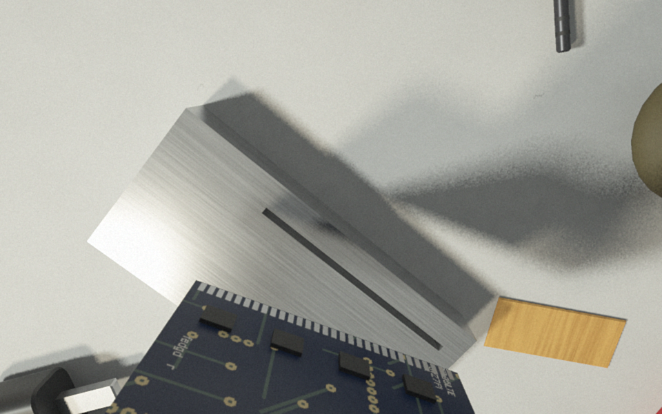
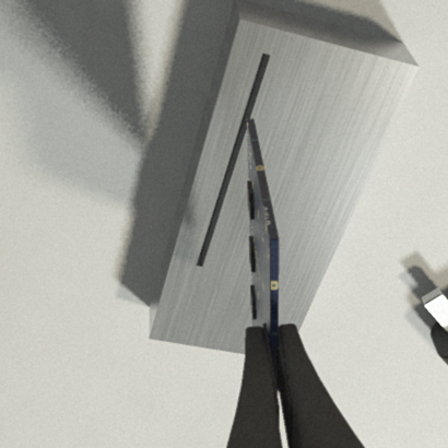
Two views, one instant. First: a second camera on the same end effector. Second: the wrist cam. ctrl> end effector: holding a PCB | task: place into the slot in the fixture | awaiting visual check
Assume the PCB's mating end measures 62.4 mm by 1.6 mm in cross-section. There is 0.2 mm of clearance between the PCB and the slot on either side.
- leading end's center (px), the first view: (329, 330)
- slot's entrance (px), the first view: (356, 282)
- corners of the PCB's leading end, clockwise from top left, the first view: (201, 281), (453, 370), (450, 376), (198, 287)
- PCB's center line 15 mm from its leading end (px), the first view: (328, 370)
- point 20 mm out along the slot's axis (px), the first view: (360, 318)
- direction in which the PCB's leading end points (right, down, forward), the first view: [0.00, -0.26, 0.97]
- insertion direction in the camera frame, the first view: [0.00, -0.26, 0.97]
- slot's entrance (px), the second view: (229, 171)
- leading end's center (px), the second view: (253, 239)
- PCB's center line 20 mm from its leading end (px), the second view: (261, 290)
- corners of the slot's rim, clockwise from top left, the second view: (261, 56), (269, 58), (203, 264), (196, 263)
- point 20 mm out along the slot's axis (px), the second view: (235, 212)
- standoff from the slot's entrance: 22.6 mm
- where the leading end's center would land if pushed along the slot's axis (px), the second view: (245, 190)
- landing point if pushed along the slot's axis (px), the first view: (329, 287)
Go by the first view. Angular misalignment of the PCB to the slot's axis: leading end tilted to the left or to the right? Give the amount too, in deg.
0 degrees
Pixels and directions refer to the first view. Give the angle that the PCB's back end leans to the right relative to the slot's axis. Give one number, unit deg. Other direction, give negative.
0
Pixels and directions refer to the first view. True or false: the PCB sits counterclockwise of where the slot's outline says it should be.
True.
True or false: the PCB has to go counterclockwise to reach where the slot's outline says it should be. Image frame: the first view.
False.
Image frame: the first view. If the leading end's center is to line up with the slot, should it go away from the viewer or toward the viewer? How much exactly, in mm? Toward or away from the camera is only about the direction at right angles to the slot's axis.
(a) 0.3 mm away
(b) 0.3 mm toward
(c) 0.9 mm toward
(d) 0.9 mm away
c
